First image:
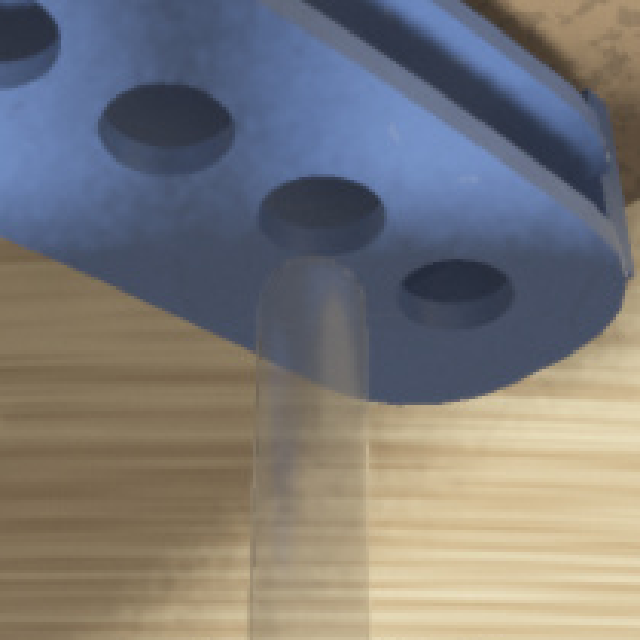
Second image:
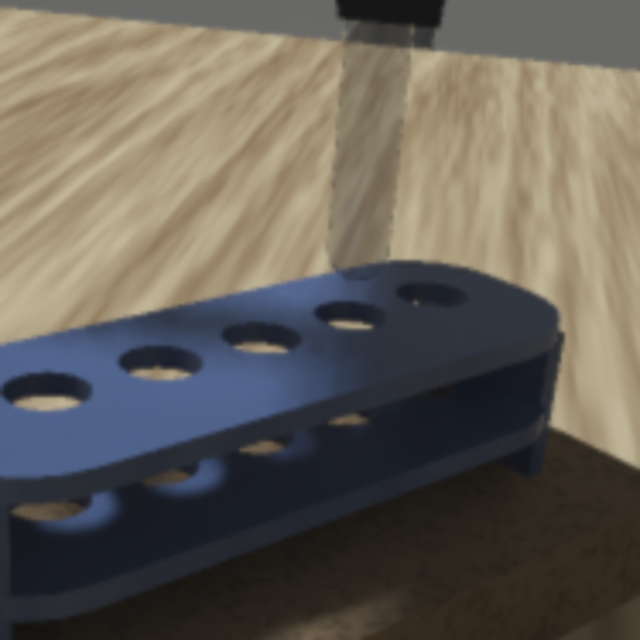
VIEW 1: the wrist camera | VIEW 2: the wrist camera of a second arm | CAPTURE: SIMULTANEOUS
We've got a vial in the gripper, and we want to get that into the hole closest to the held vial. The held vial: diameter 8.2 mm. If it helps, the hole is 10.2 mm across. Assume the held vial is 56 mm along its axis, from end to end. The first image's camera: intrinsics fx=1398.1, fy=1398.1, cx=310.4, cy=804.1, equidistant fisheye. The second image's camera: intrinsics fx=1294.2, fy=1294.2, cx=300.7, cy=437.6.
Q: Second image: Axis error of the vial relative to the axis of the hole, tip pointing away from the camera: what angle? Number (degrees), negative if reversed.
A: 0

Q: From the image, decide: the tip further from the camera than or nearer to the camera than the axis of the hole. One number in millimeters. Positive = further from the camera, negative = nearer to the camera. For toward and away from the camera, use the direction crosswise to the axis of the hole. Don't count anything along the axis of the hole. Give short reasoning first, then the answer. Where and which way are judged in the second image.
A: The second image: tip at (355, 278), hole at (351, 314)
The first image: tip at (312, 268), hole at (321, 217)
Let g be the gap along the axis, d the offset away from the second image's camera, and s the offset to the right in the second image
s ≈ 0.1 mm
In the second image it looks 4.7 mm out along the axis: 0.94 g + 0.35 d = 4.7
In the first image it looks -0.8 mm across the axis (right is positive): 1.0 d + 0.05 s = -0.8
Solving: g = 5.3 mm, d = -0.8 mm
Final answer: -0.8
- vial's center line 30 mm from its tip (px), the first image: (309, 618)
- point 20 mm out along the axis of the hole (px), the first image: (323, 425)
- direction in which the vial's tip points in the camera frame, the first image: [0.01, -0.96, 0.29]
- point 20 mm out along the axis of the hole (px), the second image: (365, 166)
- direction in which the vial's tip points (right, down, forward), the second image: [-0.07, 0.89, 0.45]
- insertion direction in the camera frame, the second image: [-0.07, 0.89, 0.44]
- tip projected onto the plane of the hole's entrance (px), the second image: (351, 316)
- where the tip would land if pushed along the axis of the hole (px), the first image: (312, 218)
